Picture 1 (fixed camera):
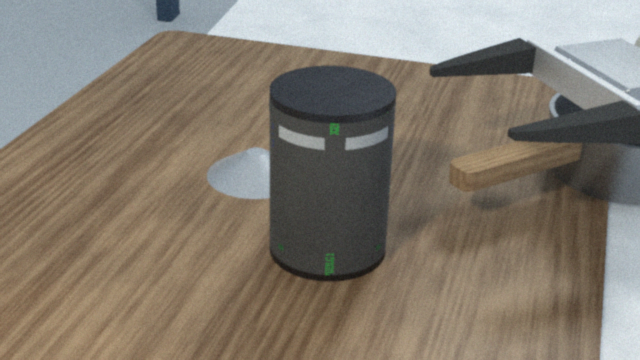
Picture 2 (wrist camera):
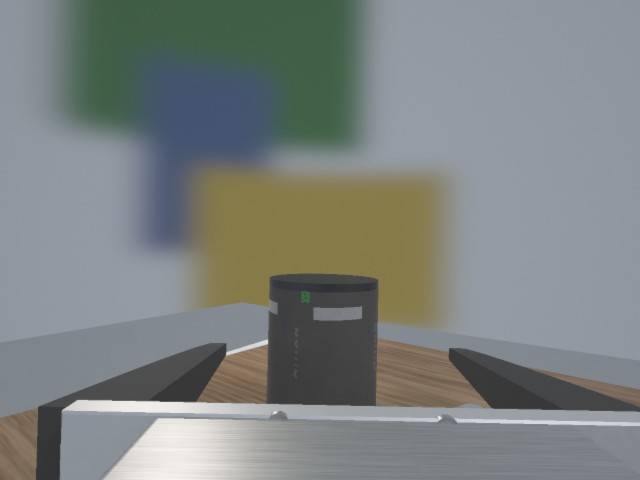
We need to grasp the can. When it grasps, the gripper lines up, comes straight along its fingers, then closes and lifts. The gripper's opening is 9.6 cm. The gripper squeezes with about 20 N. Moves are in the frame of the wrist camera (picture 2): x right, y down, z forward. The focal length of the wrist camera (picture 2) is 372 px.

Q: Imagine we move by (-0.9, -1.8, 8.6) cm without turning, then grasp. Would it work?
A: Yes

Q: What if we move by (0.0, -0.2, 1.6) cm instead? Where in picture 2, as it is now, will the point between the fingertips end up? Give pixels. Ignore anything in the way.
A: (336, 337)

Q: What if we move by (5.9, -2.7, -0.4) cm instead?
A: (477, 288)

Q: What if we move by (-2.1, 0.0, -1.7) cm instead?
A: (286, 364)

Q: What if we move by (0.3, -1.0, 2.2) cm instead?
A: (341, 317)
